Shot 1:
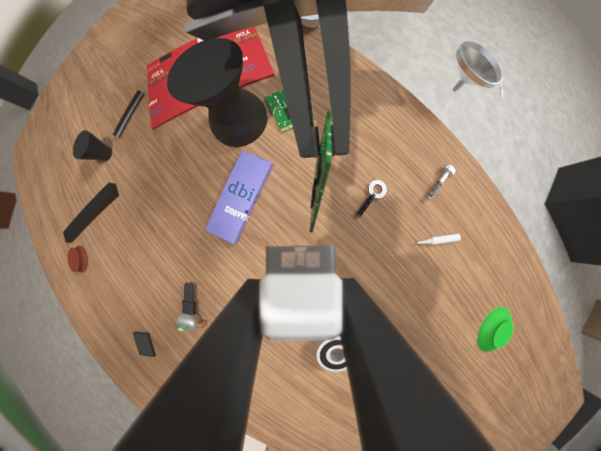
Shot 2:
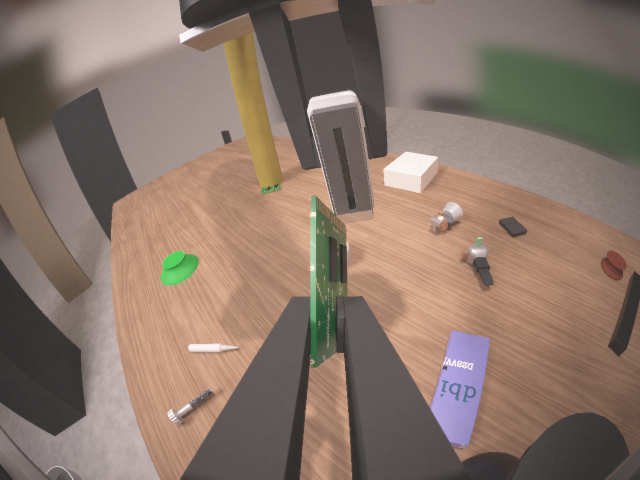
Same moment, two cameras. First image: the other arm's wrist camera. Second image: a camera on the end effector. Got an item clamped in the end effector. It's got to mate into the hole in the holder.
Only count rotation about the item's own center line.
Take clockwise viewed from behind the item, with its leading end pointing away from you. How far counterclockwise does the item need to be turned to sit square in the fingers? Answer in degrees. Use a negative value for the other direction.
-18
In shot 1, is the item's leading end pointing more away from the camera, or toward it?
Toward
